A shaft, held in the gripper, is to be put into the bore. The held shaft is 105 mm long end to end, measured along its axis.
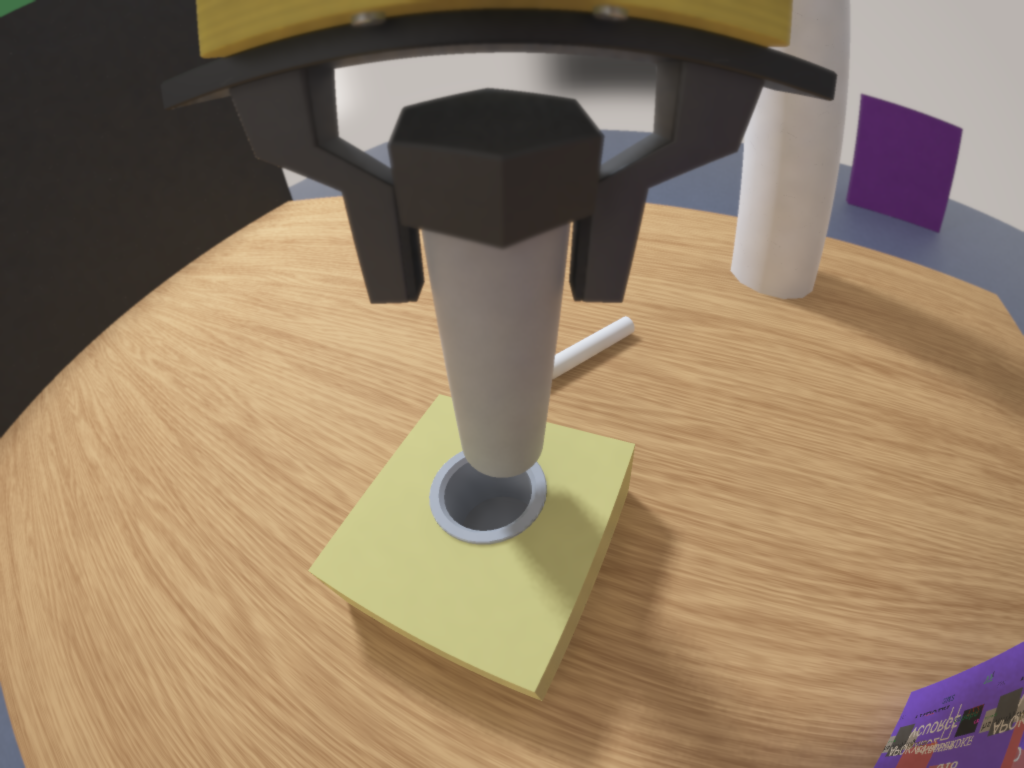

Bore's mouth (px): (486, 489)
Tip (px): (502, 440)
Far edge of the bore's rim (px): (478, 455)
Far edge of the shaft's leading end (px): (493, 406)
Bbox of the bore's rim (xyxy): [443, 453, 531, 528]
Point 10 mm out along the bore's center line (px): (481, 473)
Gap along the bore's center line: 22.2 mm
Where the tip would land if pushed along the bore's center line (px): (511, 477)
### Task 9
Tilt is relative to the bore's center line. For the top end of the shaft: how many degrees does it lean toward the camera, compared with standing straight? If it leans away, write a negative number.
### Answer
+12.7°
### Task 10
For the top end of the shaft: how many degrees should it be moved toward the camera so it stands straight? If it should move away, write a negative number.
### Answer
-12.7°
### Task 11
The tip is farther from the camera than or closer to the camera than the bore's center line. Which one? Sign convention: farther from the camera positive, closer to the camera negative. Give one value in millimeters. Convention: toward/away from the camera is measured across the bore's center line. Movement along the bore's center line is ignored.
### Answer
2.3
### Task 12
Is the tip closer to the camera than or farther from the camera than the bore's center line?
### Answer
Farther
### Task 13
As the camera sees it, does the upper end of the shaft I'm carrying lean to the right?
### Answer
Yes
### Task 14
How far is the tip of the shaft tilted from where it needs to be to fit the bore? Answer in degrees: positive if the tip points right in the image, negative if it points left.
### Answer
-4.6°
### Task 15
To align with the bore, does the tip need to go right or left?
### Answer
Left
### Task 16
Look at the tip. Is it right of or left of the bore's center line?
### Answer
Right
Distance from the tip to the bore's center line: 10.2 mm
